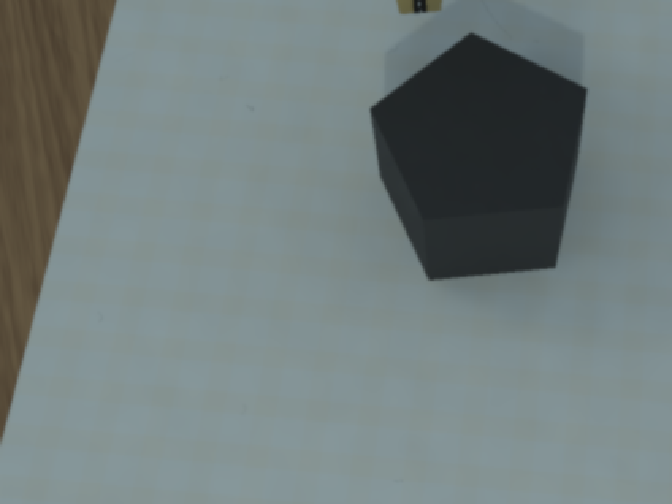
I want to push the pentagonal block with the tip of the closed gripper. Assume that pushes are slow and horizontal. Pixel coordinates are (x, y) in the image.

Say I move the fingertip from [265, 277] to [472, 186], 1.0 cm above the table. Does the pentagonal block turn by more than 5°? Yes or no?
No
